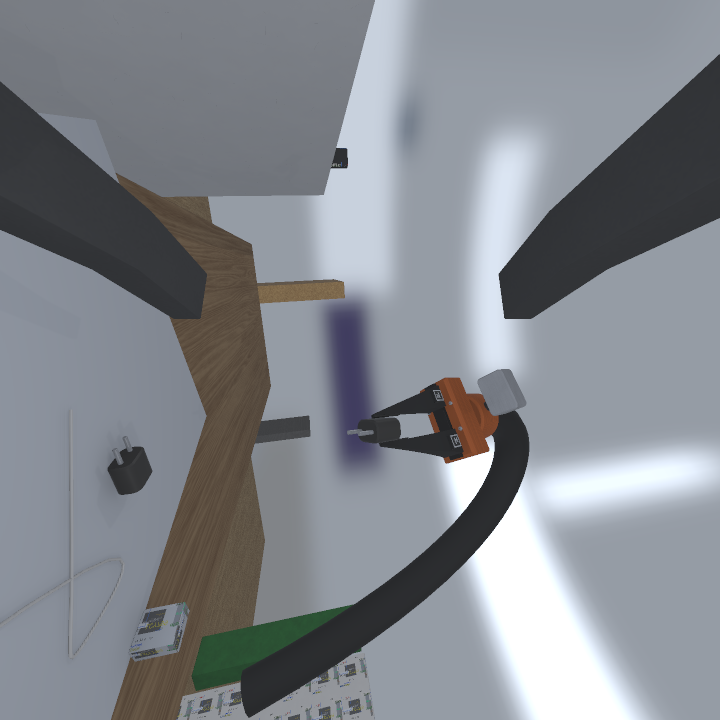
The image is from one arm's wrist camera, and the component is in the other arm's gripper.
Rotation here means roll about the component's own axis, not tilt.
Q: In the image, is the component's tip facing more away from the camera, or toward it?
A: Toward

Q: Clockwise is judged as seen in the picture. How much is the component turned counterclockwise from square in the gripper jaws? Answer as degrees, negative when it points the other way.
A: -20.2

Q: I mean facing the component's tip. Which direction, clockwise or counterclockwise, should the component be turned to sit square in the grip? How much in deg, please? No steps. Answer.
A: Counterclockwise, 20.2°

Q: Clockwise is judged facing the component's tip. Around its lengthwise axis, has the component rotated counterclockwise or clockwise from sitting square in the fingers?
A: Clockwise

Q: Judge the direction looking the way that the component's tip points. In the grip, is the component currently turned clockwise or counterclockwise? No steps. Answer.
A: Counterclockwise
